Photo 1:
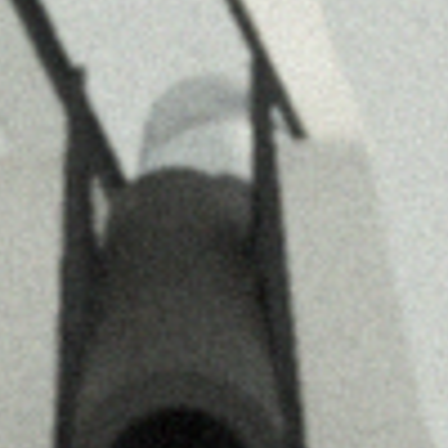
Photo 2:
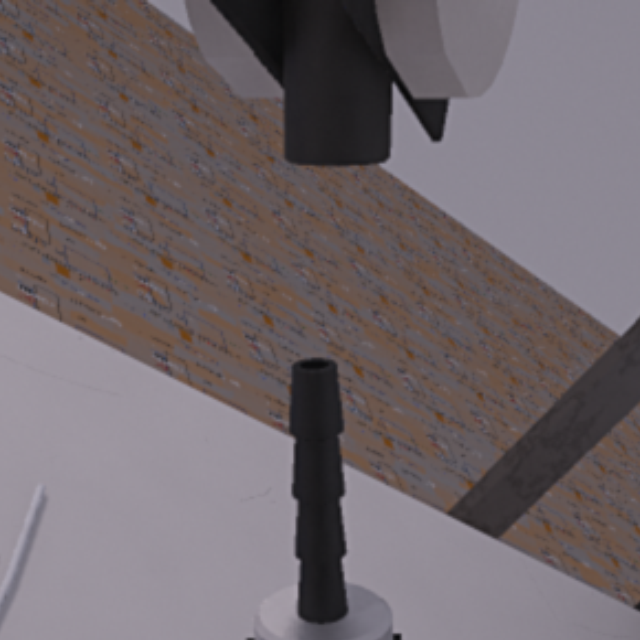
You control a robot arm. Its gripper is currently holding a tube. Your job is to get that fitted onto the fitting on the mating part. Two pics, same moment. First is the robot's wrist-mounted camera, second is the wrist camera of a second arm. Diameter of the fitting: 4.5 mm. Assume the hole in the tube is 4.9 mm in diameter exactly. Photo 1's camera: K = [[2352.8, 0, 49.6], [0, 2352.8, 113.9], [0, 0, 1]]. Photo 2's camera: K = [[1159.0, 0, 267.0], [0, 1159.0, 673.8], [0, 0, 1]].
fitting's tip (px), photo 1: (232, 243)
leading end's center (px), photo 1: (175, 236)
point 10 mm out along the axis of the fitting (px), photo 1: (237, 263)
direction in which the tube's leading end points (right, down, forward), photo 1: [0.05, -0.15, 0.99]
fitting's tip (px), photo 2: (314, 365)
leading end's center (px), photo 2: (337, 162)
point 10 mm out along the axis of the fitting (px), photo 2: (309, 231)
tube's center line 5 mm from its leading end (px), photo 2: (338, 80)
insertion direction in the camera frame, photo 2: [0.05, 0.84, 0.54]
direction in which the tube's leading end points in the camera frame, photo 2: [0.01, 0.88, 0.47]
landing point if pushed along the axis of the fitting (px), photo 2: (341, 377)
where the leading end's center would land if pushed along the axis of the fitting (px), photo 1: (175, 208)
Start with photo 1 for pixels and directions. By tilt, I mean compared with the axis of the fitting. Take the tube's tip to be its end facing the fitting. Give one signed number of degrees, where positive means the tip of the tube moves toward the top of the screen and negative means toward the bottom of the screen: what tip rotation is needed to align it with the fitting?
-5
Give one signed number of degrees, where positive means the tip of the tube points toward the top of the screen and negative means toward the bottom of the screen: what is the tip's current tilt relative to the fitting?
5
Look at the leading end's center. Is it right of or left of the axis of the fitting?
left
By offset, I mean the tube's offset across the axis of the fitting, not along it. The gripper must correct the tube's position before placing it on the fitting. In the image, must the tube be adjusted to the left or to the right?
To the right
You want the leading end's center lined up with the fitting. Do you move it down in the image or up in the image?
down
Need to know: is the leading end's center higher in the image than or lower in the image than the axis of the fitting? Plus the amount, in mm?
higher, 2 mm
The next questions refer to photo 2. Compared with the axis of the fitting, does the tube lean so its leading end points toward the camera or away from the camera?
toward
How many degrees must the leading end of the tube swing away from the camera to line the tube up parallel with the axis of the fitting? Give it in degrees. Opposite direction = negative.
5
